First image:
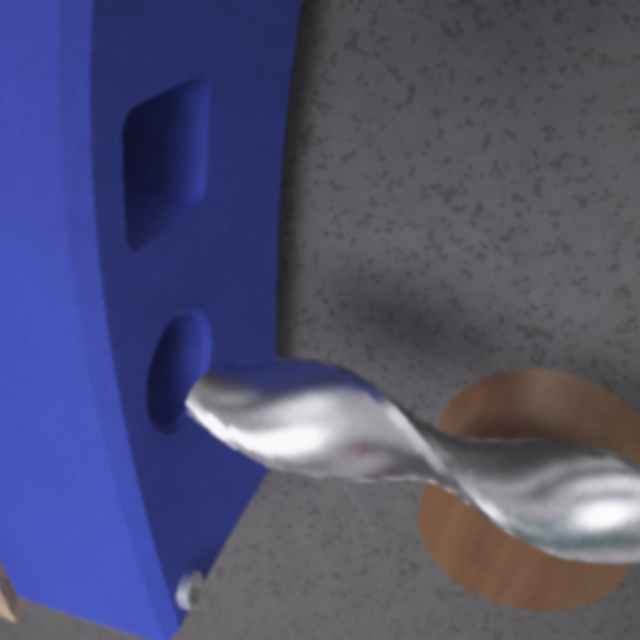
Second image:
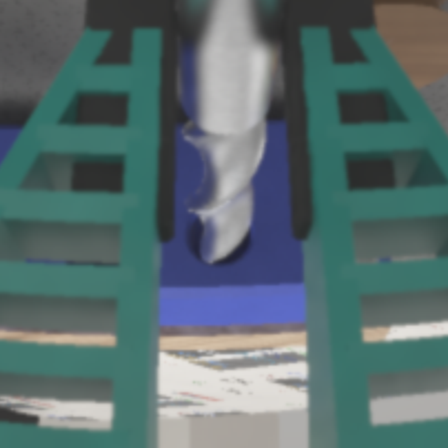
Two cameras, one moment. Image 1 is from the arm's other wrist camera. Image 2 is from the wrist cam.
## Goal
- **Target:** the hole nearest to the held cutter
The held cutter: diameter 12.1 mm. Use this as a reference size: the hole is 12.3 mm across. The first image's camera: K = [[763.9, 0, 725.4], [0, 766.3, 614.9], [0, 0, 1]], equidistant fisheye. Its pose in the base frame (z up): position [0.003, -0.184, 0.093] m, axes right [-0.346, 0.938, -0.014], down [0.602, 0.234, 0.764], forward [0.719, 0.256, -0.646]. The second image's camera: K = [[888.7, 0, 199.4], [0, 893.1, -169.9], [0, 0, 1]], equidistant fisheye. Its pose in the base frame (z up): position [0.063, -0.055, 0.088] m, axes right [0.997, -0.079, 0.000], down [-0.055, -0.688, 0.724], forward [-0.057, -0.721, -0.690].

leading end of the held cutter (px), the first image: x=213, y=388
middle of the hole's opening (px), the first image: x=180, y=371
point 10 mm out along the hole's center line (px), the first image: x=256, y=387
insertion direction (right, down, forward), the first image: [-0.94, -0.23, -0.26]
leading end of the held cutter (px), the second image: x=217, y=234
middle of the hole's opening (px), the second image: x=219, y=234
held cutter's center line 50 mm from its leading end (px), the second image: x=223, y=129
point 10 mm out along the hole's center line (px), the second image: x=216, y=218
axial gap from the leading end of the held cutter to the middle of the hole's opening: 5.4 mm
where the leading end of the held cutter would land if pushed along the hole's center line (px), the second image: x=219, y=242
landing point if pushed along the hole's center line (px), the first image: x=172, y=380
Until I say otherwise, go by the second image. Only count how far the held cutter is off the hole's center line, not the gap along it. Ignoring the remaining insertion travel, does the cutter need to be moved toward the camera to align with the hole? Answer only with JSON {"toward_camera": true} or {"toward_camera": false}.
{"toward_camera": false}
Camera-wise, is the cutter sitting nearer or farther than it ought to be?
nearer
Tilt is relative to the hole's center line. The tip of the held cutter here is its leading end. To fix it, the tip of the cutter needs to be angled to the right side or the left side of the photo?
It needs to be angled to the right side.
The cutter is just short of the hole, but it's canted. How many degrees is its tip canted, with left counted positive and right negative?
+4°
